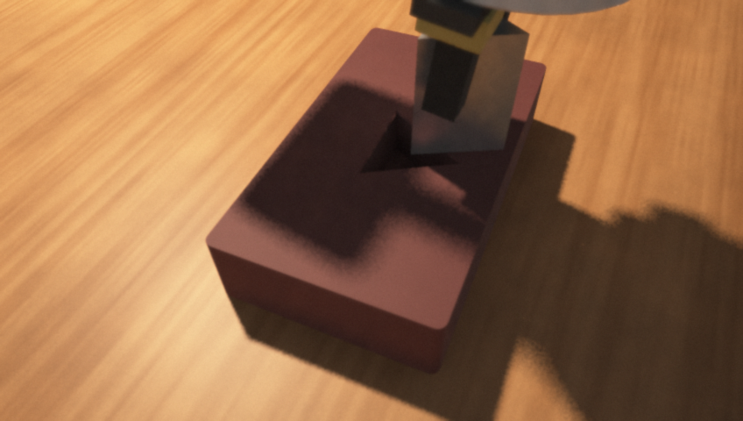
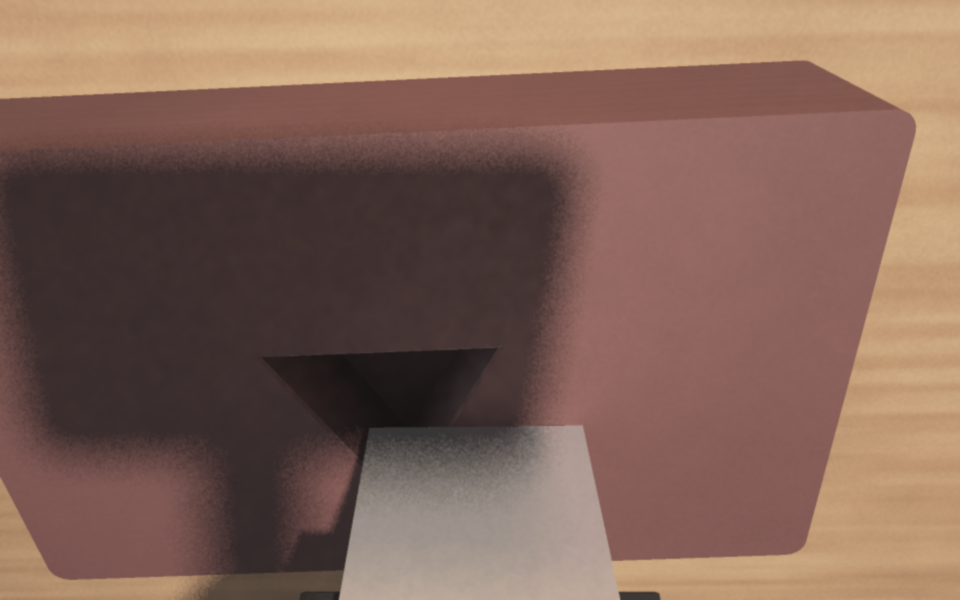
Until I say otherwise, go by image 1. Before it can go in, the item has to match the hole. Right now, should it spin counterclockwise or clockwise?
counterclockwise

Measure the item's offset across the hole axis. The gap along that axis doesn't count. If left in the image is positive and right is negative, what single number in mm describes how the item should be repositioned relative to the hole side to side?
+17.7 mm

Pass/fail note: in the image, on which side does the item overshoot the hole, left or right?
Right

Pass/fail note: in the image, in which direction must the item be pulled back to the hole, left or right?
Left

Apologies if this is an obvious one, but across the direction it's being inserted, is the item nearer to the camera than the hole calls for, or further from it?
further

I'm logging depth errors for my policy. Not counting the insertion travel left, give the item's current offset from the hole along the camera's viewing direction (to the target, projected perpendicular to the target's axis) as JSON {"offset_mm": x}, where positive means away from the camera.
{"offset_mm": 9.2}

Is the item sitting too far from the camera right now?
Yes
